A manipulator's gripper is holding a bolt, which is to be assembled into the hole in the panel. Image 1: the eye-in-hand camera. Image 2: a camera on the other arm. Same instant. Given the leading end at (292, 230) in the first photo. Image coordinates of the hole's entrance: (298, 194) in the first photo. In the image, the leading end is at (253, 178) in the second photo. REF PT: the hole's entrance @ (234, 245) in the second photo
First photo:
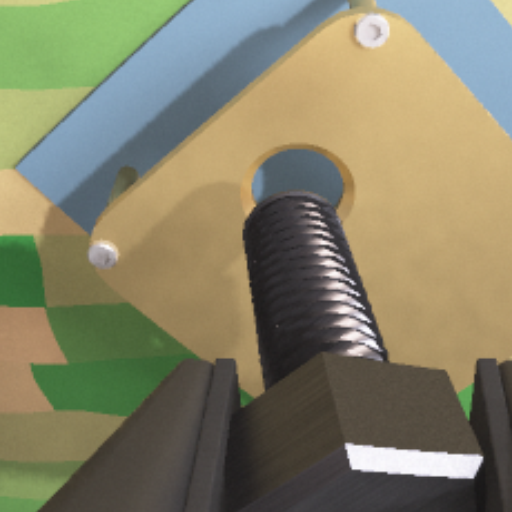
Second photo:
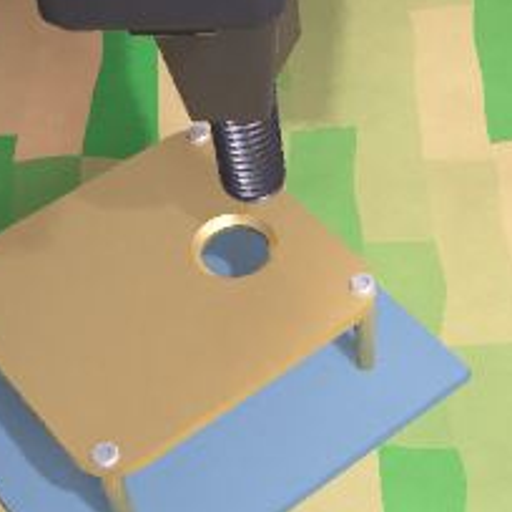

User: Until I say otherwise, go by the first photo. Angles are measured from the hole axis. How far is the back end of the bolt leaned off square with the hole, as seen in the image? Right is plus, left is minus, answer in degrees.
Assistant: 6°

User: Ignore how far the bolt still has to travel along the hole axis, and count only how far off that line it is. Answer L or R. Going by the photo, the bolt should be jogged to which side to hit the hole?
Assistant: R

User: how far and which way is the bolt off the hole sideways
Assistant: 1.3 mm left

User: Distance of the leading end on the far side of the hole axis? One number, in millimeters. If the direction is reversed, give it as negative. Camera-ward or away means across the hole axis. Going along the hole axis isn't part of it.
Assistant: -6.6

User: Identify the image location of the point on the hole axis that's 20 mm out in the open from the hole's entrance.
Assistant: (301, 255)

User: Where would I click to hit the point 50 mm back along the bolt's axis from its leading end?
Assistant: (352, 475)

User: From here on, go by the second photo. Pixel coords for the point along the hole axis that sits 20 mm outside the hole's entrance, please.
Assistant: (226, 189)

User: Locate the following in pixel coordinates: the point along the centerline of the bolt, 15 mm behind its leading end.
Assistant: (246, 136)

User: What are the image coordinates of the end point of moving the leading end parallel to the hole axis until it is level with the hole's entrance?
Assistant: (261, 241)

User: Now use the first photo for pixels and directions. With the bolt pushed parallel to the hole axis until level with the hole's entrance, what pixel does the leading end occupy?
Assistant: (289, 163)

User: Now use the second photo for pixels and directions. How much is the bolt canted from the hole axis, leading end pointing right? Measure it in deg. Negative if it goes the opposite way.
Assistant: 1
